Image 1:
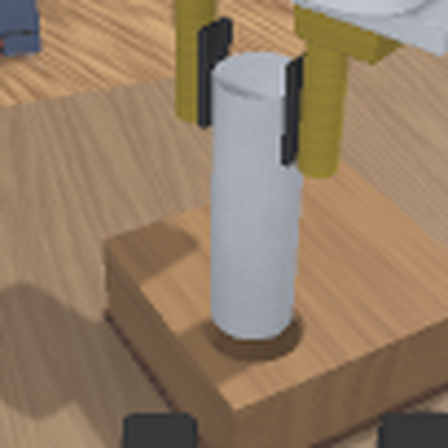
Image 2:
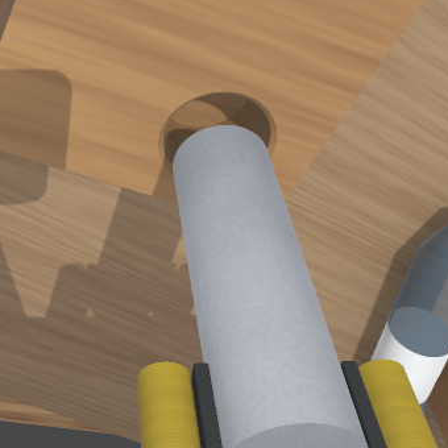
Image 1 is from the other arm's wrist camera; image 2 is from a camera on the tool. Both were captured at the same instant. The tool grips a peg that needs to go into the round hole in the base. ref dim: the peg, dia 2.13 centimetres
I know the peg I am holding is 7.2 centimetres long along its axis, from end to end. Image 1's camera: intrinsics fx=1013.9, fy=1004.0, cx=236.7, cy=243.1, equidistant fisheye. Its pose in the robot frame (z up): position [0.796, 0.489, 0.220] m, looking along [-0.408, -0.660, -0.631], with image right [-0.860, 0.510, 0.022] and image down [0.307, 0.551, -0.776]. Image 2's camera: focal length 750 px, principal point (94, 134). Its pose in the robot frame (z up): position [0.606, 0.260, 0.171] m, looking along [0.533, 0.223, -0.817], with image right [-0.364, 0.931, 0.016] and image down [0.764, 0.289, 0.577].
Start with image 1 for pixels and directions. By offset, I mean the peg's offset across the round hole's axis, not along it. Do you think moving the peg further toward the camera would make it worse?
Yes
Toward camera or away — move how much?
1.0 mm away from the camera.
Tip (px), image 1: (252, 311)
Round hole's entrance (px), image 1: (254, 326)
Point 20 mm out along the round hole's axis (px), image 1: (257, 270)
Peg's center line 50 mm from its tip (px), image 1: (258, 154)
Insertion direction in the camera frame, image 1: [-0.02, 0.78, 0.63]
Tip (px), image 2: (220, 164)
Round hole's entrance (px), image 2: (217, 142)
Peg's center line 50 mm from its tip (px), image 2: (265, 346)
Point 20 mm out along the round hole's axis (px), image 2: (232, 198)
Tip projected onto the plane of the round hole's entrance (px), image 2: (216, 146)
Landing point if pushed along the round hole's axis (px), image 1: (251, 329)
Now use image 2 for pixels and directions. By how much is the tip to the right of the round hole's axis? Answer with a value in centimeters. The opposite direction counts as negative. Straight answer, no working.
-0.06
